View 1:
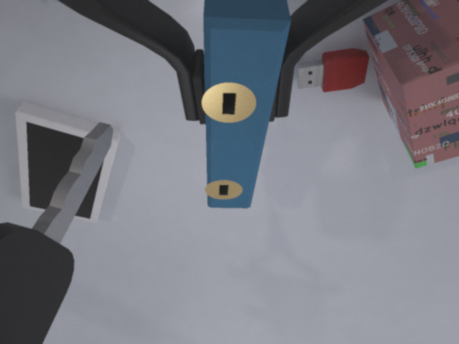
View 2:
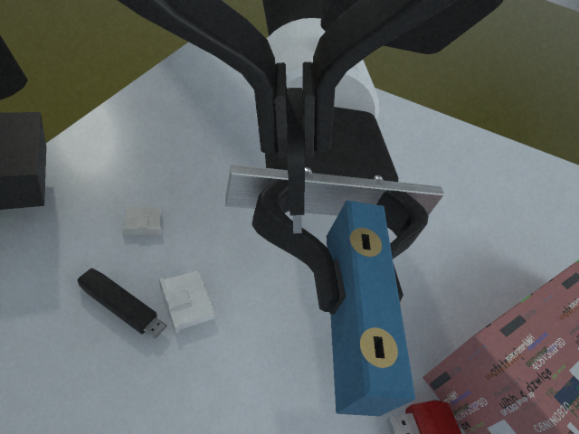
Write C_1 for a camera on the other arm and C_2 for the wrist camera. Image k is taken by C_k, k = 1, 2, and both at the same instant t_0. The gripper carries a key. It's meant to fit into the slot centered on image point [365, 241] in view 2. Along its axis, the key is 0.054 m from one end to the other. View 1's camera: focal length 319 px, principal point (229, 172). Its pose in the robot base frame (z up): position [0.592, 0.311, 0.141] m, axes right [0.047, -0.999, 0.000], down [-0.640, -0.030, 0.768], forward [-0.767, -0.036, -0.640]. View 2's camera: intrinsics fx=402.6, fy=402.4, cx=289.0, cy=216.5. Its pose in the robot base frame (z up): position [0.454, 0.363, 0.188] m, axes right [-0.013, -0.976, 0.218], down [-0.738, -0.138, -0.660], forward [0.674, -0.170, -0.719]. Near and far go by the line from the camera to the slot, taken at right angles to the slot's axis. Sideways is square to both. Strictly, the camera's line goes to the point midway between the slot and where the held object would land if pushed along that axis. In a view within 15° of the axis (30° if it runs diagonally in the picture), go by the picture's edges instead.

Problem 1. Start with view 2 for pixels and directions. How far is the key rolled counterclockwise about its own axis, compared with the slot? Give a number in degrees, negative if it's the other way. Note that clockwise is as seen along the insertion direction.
2
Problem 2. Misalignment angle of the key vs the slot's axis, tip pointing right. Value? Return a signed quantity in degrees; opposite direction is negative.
10
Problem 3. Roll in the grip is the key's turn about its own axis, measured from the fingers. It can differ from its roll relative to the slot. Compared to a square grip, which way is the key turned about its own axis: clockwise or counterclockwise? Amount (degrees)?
0°
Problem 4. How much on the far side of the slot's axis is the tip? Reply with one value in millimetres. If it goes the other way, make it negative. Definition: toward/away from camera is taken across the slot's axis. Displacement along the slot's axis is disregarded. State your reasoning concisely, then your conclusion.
View 2: tip at (297, 229), slot at (365, 241)
View 1: tip at (106, 125), slot at (229, 103)
Let g be the gap along the axis, d the offset away from view 2's camera, and s the offset to the right in view 2
s ≈ -23.1 mm
In view 2 it looks -9.7 mm out along the axis: 0.65 g + 0.75 d + 0.09 s = -9.7
In view 1 it looks 4.6 mm out along the axis: 0.7 g - 0.62 d + 0.36 s = 4.6
Solving: g = 5.3 mm, d = -14.8 mm
Final answer: -14.8
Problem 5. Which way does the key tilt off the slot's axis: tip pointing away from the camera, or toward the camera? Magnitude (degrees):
away, 12°
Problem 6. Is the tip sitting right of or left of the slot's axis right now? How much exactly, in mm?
left, 23.1 mm
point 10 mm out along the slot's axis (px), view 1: (229, 137)
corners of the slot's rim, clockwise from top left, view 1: (222, 92), (236, 92), (234, 114), (222, 114)
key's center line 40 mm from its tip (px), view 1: (2, 315)
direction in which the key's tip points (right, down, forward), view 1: [0.25, -0.85, 0.46]
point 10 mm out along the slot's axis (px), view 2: (376, 226)
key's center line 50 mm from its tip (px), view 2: (295, 126)
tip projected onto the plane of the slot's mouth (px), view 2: (293, 237)
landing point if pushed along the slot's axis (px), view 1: (111, 108)
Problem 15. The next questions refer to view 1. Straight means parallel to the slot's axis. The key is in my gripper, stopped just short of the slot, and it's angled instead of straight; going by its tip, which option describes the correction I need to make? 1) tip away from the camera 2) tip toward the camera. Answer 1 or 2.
1
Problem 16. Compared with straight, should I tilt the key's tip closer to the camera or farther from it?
Farther from the camera.
